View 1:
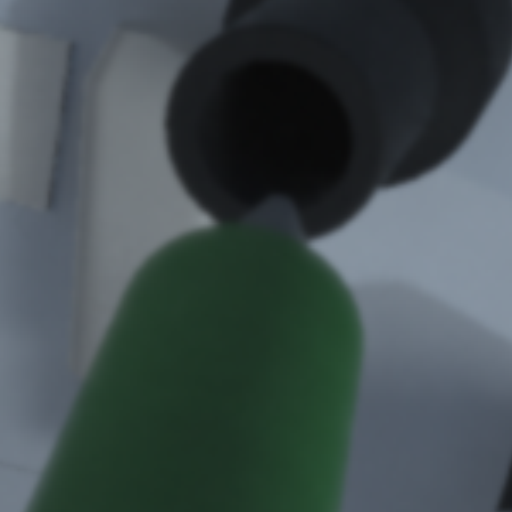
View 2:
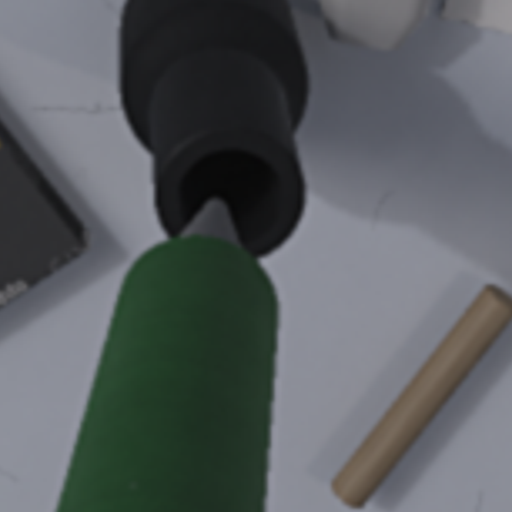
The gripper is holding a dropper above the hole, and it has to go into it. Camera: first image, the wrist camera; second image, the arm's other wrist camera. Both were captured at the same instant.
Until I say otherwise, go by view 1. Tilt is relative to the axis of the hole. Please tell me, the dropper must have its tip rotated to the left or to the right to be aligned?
To the right.

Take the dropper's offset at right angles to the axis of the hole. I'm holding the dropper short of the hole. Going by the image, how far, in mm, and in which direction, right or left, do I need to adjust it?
2.3 mm, left

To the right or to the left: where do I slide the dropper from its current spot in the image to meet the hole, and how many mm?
To the left, 2.3 mm

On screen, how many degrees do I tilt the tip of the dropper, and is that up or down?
4°, down

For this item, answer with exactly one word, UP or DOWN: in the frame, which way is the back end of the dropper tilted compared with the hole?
DOWN

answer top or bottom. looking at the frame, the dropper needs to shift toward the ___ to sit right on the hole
top
